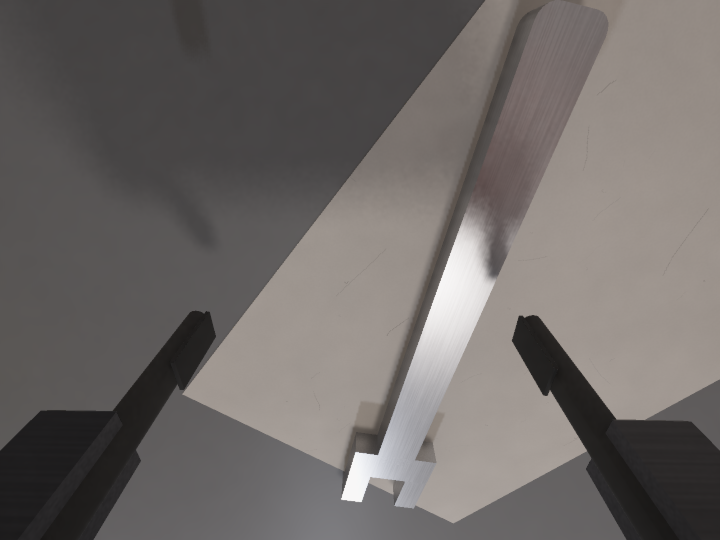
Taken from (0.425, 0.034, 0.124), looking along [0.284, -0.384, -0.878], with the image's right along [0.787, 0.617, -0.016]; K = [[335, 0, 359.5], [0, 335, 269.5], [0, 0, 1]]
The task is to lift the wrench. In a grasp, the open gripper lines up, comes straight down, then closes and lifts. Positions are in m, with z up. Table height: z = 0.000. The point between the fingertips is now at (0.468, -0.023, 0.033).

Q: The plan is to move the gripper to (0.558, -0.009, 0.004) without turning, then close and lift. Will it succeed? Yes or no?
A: No
